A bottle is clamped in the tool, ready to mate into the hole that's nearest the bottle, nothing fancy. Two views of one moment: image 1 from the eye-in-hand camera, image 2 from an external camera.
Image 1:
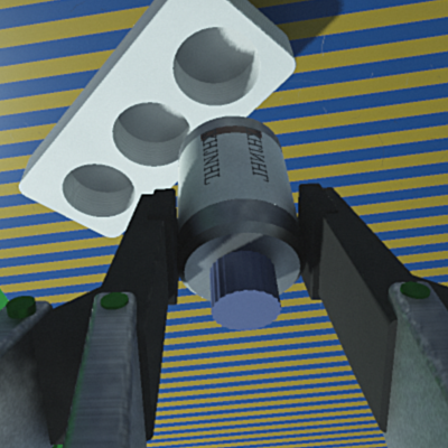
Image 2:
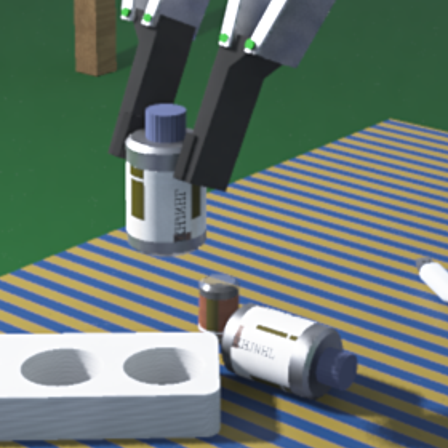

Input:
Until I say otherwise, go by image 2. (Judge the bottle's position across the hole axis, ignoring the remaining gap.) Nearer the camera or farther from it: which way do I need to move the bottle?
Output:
Farther from it.
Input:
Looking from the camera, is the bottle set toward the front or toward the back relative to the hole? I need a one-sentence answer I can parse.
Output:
It is set toward the front.
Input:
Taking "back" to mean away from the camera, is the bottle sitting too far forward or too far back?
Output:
too far forward
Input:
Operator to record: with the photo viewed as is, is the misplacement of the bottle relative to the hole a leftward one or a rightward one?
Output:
Rightward
